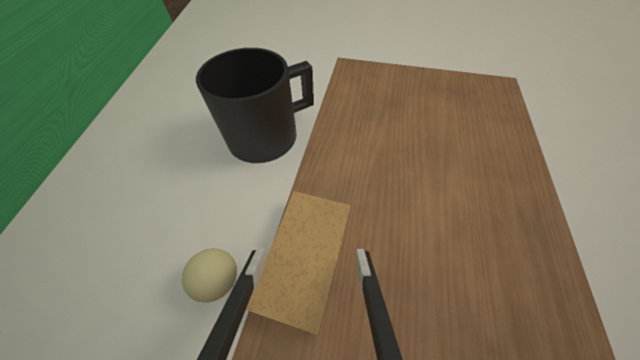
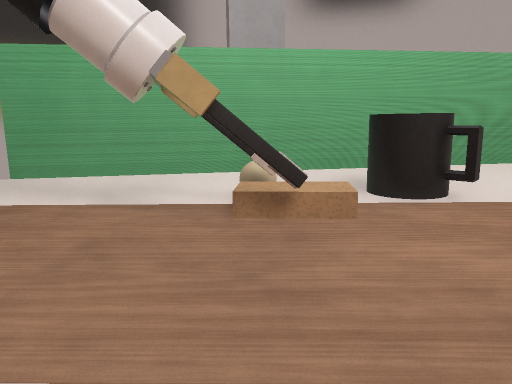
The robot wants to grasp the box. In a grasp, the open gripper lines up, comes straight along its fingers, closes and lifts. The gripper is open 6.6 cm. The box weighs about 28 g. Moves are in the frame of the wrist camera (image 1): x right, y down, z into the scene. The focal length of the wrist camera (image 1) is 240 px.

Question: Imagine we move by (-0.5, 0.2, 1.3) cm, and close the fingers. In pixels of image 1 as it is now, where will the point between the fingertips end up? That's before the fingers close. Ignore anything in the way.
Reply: (304, 253)

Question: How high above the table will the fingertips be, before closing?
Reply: 2.0 cm

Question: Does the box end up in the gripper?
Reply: Yes.

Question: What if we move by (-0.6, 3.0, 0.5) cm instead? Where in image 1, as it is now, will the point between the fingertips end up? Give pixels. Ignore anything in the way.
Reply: (302, 295)
